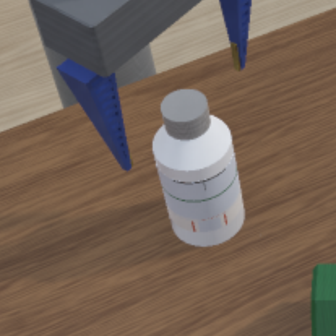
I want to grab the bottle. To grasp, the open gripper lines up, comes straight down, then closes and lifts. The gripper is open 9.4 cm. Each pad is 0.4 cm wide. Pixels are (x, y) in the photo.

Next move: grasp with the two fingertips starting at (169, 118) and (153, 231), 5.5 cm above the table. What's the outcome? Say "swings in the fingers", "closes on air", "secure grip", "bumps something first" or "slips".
slips
